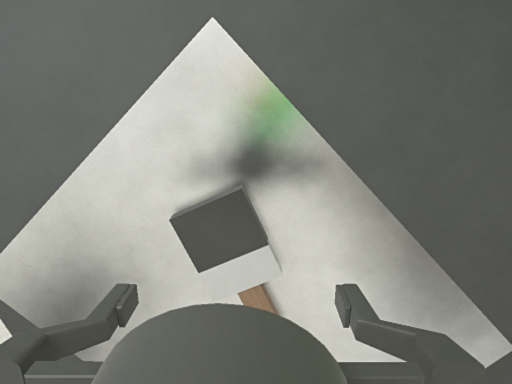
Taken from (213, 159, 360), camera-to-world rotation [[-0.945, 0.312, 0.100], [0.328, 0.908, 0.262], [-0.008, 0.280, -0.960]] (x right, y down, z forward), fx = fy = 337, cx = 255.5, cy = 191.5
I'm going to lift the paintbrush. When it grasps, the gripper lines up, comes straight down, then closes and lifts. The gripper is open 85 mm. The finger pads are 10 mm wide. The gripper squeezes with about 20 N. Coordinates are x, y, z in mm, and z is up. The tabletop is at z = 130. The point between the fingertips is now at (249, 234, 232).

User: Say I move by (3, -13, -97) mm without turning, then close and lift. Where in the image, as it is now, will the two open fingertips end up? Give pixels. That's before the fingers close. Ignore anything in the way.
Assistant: (174, 200) and (295, 199)

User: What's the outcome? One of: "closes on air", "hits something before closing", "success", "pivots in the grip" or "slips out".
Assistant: slips out
